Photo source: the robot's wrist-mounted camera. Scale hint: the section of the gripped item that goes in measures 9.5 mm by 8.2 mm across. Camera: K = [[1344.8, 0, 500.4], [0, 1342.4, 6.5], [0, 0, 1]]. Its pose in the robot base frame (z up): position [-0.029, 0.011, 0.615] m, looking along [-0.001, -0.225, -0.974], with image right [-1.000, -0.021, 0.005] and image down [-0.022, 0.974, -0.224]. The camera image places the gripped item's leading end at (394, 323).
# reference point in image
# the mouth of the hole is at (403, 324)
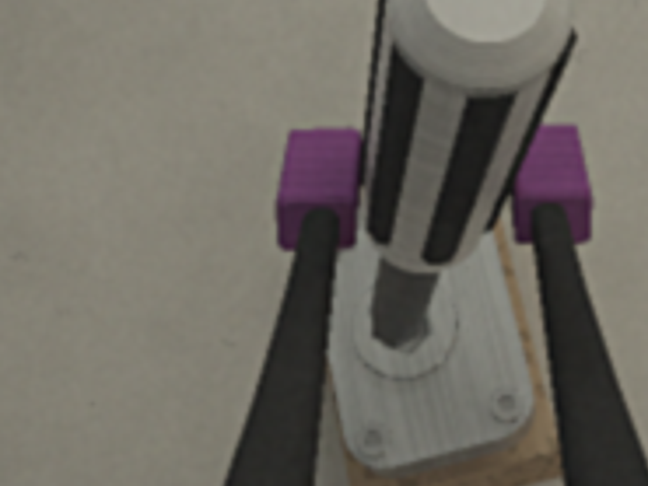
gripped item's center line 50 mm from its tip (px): (414, 248)
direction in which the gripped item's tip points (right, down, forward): [-0.13, 0.43, 0.89]
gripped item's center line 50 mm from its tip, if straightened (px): (351, 243)
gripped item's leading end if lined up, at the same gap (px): (387, 293)
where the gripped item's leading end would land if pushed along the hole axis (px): (409, 352)
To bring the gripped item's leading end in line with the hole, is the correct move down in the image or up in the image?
up
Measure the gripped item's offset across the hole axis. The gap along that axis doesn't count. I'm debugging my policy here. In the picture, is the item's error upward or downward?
Downward
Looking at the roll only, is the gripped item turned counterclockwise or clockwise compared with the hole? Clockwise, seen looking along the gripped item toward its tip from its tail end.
clockwise
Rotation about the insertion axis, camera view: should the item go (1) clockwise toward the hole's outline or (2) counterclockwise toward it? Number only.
2
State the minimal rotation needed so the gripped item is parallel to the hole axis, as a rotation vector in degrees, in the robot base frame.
[0, 10, 2]
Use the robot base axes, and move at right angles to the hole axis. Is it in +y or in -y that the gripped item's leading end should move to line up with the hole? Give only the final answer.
-y
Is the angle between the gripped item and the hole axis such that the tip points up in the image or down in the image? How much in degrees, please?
up, 1°
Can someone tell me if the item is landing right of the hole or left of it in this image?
It's landing right of it.
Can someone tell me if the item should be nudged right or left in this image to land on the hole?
It should be nudged left.
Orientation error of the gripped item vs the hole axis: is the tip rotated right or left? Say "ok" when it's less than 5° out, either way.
left
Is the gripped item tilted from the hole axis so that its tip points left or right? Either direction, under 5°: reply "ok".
left
